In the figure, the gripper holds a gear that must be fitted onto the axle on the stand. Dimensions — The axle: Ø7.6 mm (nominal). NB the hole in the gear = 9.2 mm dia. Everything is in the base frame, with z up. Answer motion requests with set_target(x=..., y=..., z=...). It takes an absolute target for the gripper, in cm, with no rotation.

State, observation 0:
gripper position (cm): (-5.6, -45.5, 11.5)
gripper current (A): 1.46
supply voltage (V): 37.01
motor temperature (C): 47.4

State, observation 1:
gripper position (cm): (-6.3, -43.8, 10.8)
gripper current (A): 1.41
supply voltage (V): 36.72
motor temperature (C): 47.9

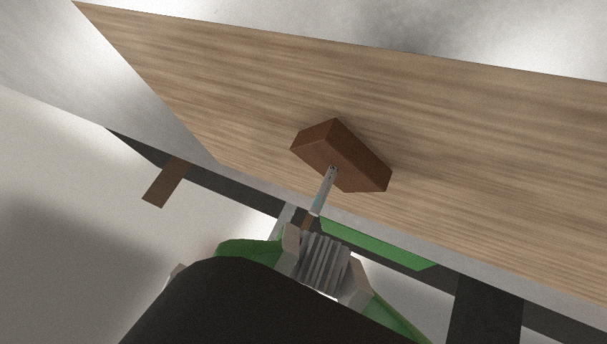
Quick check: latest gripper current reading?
1.41 A
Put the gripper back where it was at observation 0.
set_target(x=-5.6, y=-45.5, z=11.5)
